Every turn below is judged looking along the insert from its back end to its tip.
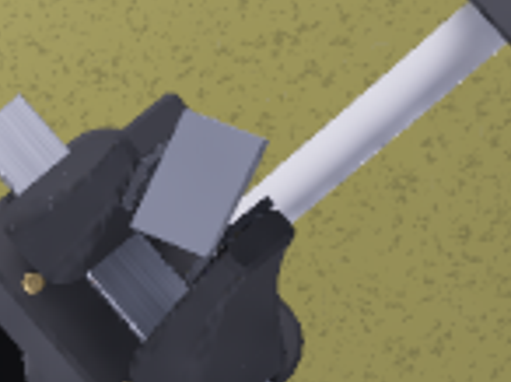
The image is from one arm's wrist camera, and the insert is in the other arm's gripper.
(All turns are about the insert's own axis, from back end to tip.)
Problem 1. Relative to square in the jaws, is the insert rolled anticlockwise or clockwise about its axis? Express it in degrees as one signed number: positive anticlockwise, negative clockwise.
-25
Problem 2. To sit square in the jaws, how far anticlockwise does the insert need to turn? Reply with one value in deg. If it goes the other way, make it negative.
+25
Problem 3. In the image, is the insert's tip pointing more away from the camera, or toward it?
Toward
